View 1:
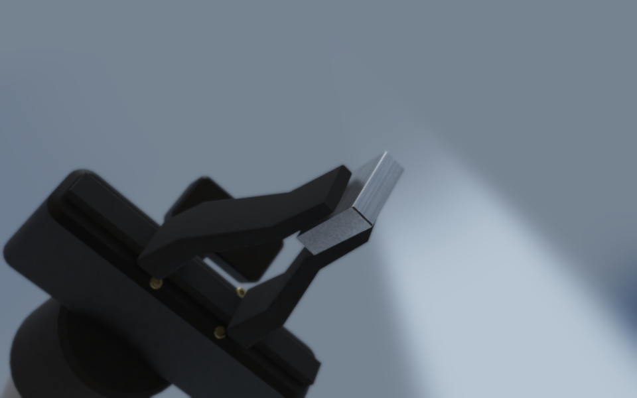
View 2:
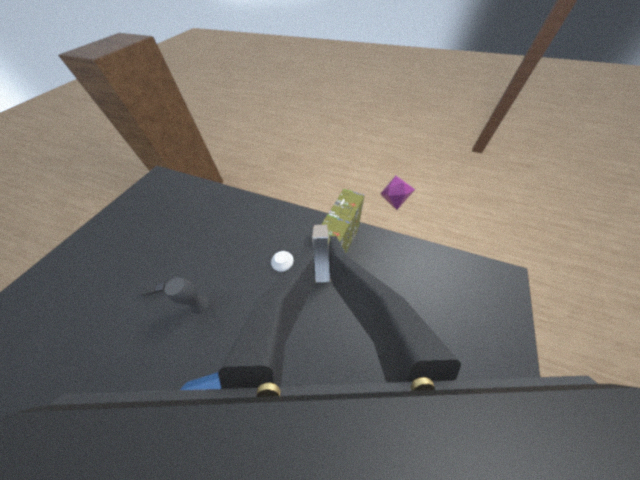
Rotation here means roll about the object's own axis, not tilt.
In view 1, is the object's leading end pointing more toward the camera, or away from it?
Toward
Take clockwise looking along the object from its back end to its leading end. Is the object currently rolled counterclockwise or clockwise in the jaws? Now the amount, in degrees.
4 degrees counterclockwise
